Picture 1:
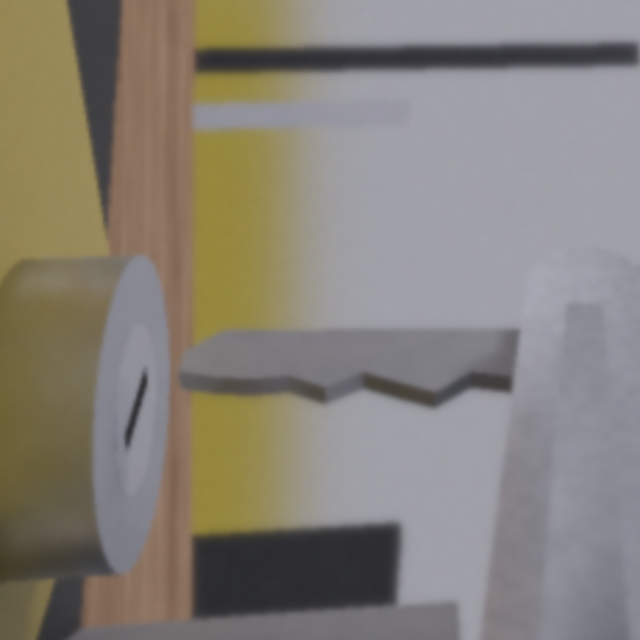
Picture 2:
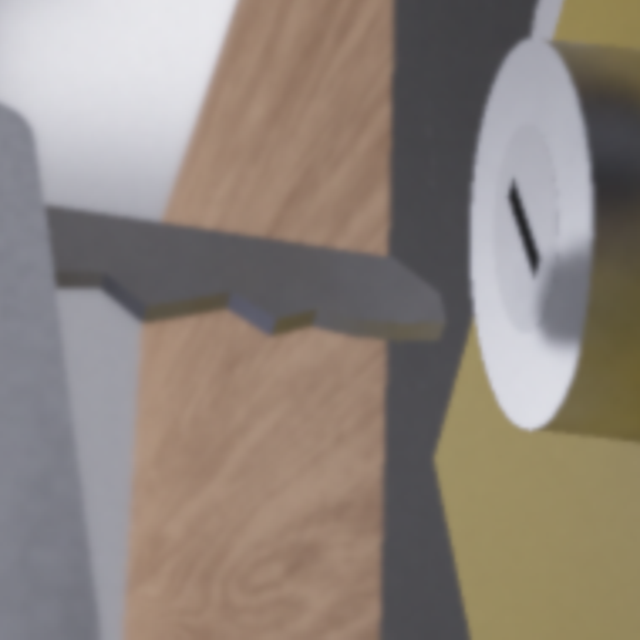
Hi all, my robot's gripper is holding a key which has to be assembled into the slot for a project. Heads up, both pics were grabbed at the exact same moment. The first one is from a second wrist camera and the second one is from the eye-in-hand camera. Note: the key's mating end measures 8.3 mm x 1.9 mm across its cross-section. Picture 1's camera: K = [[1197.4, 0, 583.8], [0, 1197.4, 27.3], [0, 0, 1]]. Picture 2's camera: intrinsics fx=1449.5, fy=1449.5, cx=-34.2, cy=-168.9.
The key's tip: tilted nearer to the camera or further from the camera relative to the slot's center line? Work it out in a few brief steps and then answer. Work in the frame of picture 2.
If it were straight, the key would be seen about 76° from end-on
It's seen about 74° from end-on
Its tail end leans 76 - 74 = 2° nearer to the camera, so its tip points further from the camera
Final answer: further
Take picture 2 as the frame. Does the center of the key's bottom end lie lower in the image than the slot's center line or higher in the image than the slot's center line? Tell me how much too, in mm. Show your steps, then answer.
Tip at x=439, y=316, slot at x=524, y=226
Gap along the axis ≈ 5.0 mm
Pushed straight in, it lands at x=511, y=325
Its miss has a component of 99.7 px toward the bottom of the picture
Scale that way ≈ 14.7 px/mm
Offset = 99.7 / 14.7 = 6.8 mm
Final answer: 6.8 mm lower
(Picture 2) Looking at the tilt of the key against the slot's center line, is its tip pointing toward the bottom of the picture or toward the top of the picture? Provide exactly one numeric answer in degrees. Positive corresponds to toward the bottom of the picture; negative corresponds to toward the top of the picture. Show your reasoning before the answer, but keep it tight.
Tip at x=439, y=316
20 mm back along its center line: x=159, y=273
If it were straight, that would be at x=157, y=283
The difference has a component of 10.7 px toward the top of the picture
At about 14.45 px/mm, that's 10.7 / 14.45 = 0.7 mm
Its tail end leans asin(0.7 / 20) = 2° that way, so its tip points toward the bottom of the picture
Final answer: 2
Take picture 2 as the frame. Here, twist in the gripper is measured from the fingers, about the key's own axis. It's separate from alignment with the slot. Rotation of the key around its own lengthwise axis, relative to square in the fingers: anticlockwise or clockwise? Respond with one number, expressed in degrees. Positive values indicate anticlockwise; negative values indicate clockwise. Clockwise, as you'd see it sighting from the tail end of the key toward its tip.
-3
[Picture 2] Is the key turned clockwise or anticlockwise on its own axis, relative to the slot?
clockwise
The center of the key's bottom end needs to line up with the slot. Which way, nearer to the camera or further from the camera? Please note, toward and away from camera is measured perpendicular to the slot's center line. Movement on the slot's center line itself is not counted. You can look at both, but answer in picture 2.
nearer
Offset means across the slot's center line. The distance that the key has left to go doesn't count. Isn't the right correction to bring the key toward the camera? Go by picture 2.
Yes
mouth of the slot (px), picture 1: x=135, y=408
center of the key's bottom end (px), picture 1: x=181, y=370
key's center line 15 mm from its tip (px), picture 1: x=363, y=368
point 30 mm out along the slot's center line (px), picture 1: x=479, y=391
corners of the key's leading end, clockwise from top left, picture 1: x=183, y=351, x=184, y=369, x=179, y=389, x=178, y=371
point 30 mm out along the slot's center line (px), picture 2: x=98, y=178
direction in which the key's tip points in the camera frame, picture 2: [0.99, 0.14, -0.06]
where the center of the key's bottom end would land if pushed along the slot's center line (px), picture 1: x=118, y=372
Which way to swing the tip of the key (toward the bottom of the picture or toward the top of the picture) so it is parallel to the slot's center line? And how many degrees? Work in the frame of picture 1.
2 deg down
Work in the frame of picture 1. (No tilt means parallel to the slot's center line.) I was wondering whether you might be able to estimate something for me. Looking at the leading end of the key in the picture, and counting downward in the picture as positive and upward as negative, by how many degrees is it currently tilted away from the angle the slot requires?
-2°
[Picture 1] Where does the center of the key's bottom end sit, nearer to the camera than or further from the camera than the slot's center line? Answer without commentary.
nearer
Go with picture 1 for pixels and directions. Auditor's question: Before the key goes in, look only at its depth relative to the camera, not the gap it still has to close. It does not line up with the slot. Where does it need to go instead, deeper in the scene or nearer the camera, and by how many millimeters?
Deeper in the scene, 6.6 mm
